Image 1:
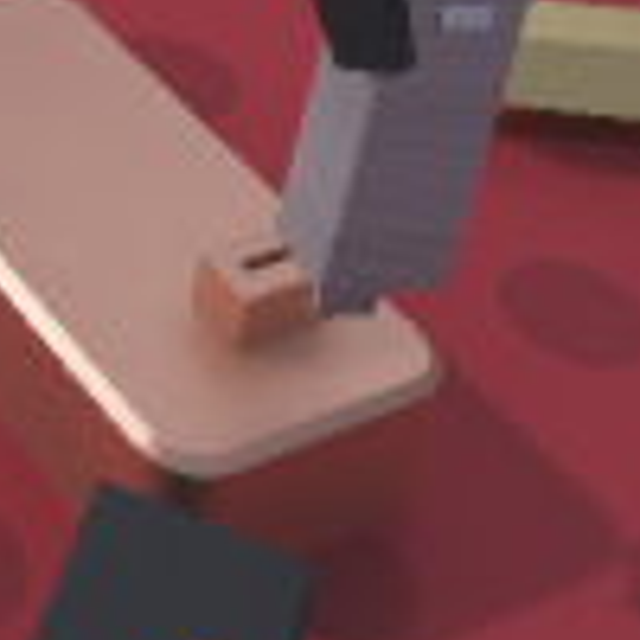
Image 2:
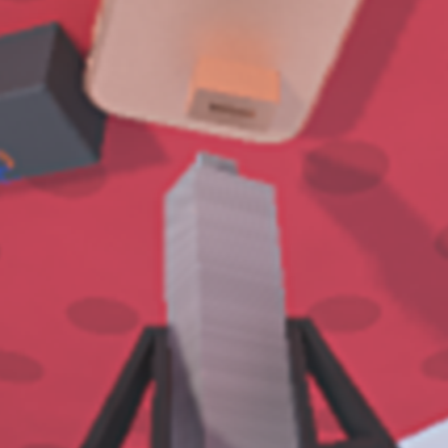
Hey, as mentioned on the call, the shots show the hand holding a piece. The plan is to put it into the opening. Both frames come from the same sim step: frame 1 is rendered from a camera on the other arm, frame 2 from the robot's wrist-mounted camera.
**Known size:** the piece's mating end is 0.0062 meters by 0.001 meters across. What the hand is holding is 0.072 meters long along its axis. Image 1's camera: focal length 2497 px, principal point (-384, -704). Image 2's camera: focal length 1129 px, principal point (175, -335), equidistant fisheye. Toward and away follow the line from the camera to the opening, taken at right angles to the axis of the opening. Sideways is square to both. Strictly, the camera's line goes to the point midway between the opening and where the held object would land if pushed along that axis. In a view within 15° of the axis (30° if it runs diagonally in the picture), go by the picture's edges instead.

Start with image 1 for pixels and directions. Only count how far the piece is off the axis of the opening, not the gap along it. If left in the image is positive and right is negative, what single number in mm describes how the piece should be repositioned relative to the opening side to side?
+7.2 mm
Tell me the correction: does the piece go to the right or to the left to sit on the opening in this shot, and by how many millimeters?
To the left, 7.2 millimeters
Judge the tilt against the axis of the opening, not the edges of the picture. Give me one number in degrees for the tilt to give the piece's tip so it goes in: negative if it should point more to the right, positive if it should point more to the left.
-4°
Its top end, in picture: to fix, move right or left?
left
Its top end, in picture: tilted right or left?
right
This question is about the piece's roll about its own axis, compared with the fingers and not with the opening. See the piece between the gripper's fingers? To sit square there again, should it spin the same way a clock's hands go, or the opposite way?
It should spin the opposite way to a clock's hands, by 31°.
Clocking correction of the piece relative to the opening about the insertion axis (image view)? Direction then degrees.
CCW 14 deg
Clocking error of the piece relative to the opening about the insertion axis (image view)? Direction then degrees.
CW 14 deg
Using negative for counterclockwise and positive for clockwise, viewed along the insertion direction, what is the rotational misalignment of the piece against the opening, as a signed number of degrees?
+14°
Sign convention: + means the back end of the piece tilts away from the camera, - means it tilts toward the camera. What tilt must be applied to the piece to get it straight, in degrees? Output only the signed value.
-4
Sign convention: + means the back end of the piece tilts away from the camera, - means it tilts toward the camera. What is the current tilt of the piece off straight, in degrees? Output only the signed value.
+4
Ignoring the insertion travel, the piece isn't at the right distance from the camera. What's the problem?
It's too close to the camera.
